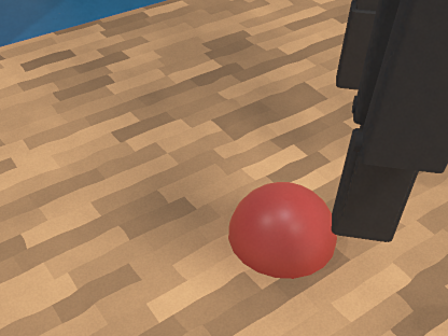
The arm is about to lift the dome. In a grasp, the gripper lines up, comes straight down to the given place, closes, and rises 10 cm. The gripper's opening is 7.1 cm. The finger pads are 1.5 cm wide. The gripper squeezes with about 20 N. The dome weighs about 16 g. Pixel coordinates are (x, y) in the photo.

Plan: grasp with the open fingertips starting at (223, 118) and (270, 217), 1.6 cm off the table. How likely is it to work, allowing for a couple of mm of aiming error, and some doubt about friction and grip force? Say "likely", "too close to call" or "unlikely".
unlikely
